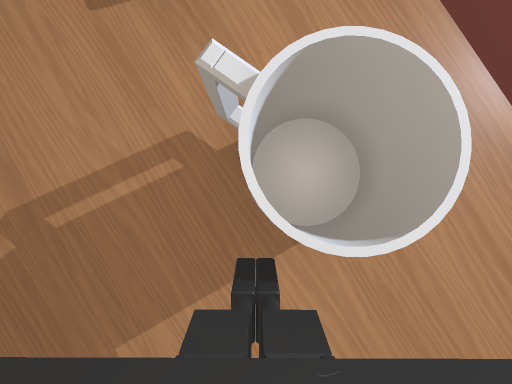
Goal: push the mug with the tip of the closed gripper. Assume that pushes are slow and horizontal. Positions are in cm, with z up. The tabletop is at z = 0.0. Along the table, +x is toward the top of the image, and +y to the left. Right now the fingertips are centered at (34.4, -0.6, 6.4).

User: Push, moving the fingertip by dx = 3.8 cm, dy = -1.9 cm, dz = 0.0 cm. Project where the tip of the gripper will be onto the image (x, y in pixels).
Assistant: (295, 198)

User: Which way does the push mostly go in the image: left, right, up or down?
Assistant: up

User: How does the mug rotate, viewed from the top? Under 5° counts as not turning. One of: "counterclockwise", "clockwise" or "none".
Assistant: none

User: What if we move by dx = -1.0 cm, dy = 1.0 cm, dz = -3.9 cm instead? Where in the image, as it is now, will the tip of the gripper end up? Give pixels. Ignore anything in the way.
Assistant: (238, 279)

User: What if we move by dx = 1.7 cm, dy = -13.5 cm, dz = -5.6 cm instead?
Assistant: (459, 231)

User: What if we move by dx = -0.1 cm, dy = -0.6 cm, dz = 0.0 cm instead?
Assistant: (269, 281)
